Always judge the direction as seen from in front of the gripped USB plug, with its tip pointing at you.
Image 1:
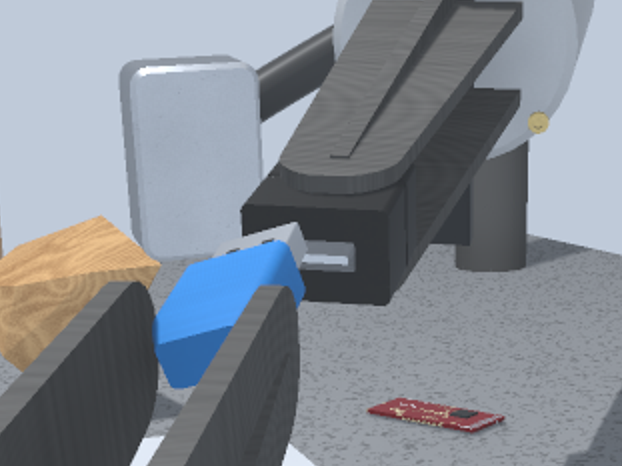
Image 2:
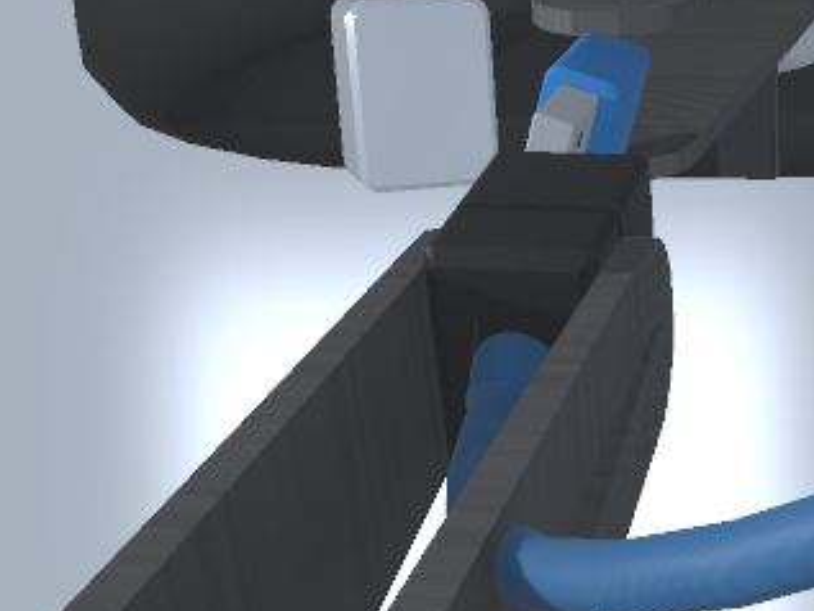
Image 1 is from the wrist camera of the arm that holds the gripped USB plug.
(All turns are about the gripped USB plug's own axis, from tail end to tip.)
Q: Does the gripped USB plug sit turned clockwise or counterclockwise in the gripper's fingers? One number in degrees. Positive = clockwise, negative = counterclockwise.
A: 17.4
